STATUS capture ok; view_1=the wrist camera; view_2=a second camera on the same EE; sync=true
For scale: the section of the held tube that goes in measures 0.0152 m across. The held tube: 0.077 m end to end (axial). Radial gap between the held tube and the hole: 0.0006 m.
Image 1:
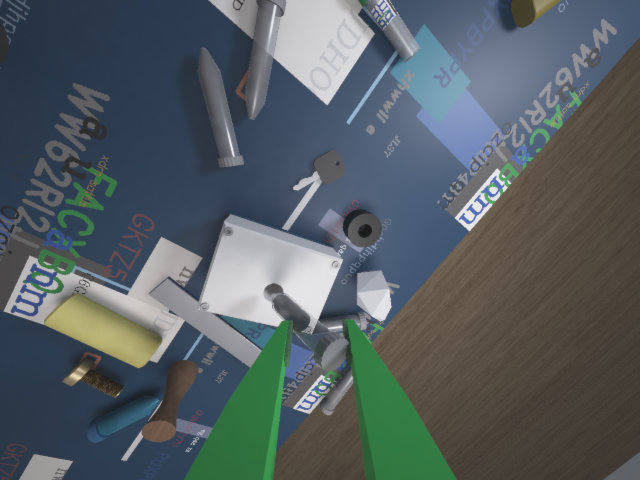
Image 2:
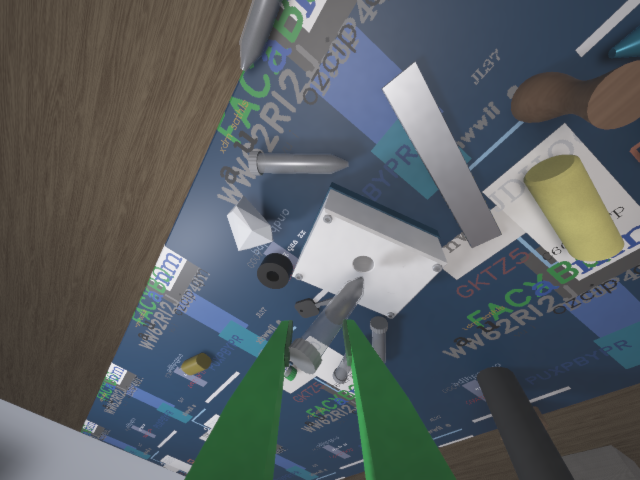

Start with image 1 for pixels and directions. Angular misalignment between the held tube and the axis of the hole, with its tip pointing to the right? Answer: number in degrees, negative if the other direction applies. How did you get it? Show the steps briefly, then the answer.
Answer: Tip at x=273, y=295
50 mm back along its center line: x=307, y=328
If it were straight, that would be at x=275, y=335
The difference has a component of 33.2 px to the right
At about 1.68 px/mm, that's 33.2 / 1.68 = 19.8 mm
Its back end leans asin(19.8 / 50) = 23° that way, so its tip points to the left
Answer: -23
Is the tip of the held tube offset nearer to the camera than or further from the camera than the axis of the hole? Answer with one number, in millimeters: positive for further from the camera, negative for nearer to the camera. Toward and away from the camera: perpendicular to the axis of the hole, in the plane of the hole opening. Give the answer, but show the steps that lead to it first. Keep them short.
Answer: Image 1: tip at x=273, y=295, hole at x=273, y=293
Image 2: tip at x=362, y=278, hole at x=363, y=264
Let g be the gap along the axis, d the offset away from image 1's camera, and s the offset to the right in image 1
s ≈ 0.1 mm
In image 1 it looks 1.7 mm out along the axis: 0.45 g + 0.89 d = 1.7
In image 2 it looks 10.2 mm out along the axis: 0.64 g - 0.77 d - 0.06 s = 10.2
Solving: g = 11.3 mm, d = -3.8 mm
Answer: -3.8
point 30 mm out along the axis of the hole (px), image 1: x=274, y=312
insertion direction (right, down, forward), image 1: [-0.20, -0.26, 0.94]
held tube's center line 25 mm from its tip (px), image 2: x=346, y=298
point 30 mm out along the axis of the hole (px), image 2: x=362, y=292
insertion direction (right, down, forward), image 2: [0.17, -0.56, 0.81]
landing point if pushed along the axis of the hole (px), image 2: x=362, y=268
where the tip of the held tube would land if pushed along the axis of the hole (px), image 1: x=273, y=288
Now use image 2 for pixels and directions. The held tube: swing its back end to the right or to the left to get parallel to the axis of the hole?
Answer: right
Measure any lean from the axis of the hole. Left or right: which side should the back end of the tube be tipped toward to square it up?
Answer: Right
